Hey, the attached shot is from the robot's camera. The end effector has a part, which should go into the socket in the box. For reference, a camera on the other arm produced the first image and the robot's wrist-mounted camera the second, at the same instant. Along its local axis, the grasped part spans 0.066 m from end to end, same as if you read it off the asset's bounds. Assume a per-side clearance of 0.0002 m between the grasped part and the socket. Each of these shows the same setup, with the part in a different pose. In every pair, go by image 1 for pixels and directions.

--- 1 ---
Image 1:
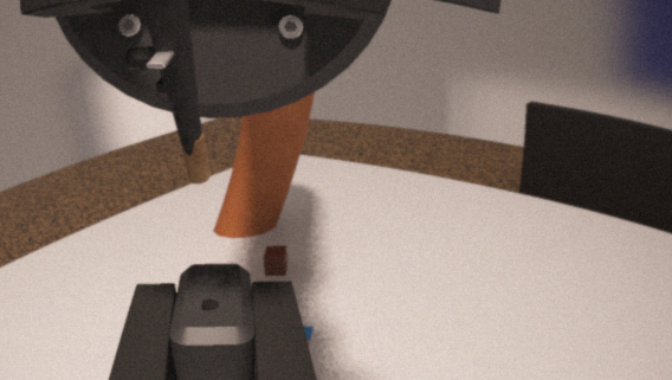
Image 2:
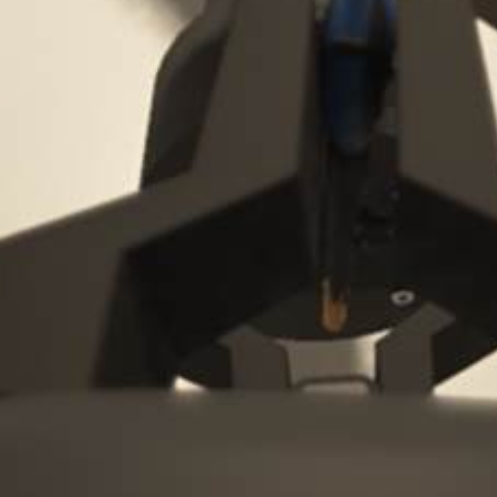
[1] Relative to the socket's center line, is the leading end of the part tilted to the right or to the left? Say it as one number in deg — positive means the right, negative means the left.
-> 7

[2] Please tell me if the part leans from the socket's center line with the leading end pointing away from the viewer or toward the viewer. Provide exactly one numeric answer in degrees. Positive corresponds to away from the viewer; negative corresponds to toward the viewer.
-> 22

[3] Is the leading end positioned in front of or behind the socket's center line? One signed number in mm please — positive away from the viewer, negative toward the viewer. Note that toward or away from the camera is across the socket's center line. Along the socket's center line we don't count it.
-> -8

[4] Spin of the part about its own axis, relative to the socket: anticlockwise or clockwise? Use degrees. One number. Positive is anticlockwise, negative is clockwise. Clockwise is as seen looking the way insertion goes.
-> -17

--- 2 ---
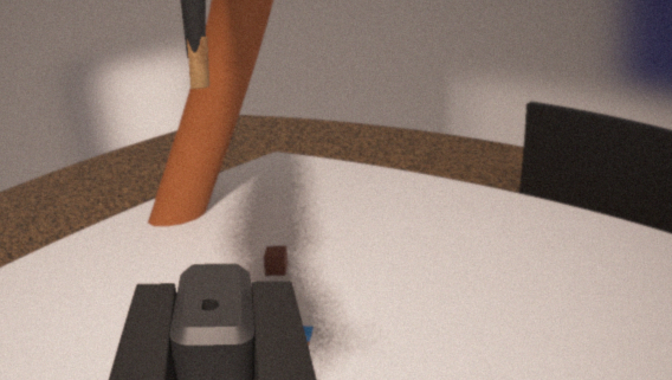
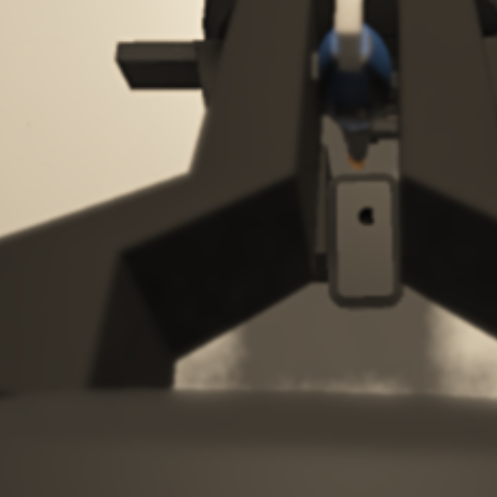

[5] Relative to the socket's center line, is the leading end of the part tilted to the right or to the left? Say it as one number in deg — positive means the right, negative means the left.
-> 1

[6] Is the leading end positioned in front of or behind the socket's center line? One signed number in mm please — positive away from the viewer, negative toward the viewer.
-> -3

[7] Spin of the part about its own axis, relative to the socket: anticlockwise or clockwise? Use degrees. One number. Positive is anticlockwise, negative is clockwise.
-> -2

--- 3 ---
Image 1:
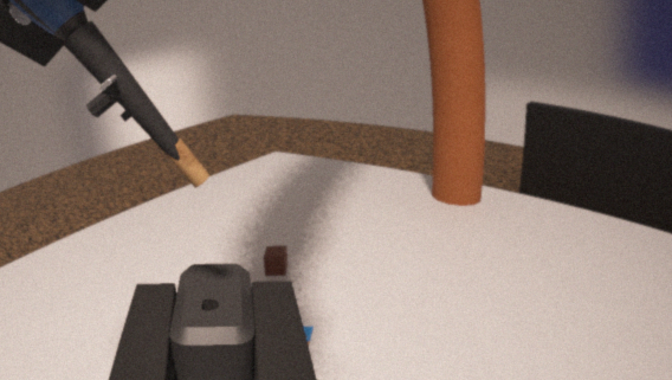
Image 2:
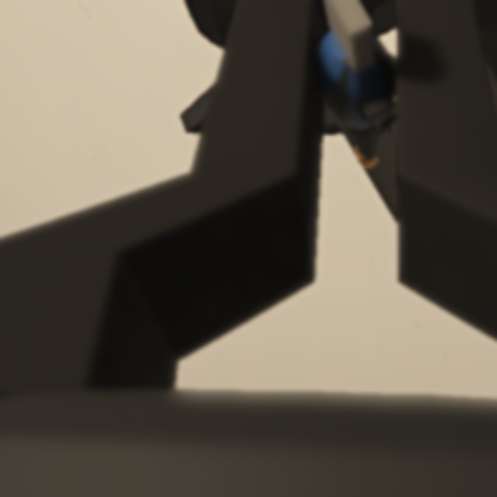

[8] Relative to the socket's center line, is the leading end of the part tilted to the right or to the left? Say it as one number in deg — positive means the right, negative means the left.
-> 35

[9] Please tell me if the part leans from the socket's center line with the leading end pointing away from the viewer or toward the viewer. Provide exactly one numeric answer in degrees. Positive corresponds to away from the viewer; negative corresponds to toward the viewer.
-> 1

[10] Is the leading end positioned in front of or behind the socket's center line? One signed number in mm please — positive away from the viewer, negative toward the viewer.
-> -2

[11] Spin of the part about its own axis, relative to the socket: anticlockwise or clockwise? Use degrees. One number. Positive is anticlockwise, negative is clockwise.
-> -4

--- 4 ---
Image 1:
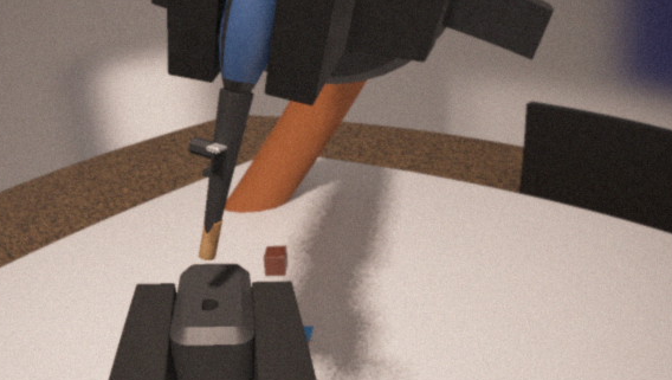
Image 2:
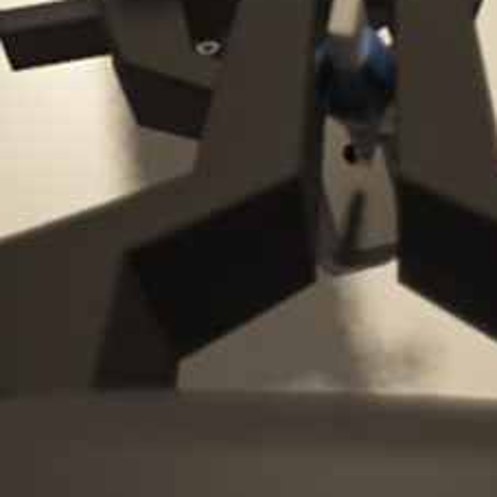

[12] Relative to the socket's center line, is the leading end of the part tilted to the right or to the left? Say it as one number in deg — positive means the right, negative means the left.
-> -11

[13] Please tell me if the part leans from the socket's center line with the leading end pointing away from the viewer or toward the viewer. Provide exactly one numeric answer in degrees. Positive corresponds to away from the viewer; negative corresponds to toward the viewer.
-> 1

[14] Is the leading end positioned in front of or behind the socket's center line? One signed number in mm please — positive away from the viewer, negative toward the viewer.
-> 3

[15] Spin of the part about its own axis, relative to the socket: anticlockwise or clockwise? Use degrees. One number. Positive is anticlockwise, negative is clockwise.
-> -24

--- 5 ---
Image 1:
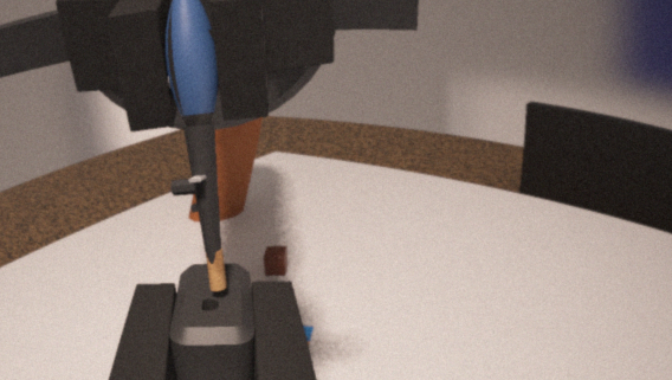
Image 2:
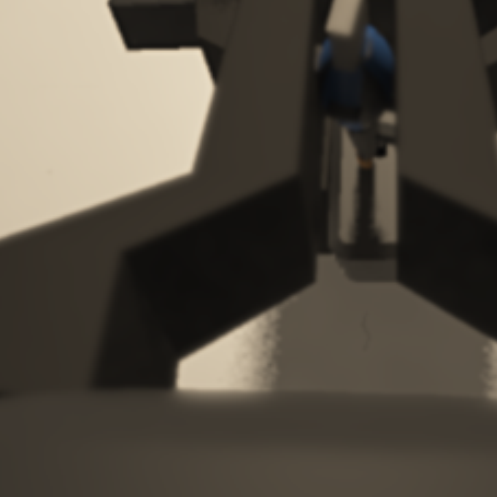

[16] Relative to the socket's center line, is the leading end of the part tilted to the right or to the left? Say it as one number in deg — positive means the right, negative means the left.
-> 4

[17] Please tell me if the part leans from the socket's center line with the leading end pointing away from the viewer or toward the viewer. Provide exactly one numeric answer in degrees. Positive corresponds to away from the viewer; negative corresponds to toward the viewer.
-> -11

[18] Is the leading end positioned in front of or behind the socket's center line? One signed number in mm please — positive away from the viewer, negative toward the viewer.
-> 3

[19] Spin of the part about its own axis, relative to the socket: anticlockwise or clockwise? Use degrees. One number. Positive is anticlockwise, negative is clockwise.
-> -14
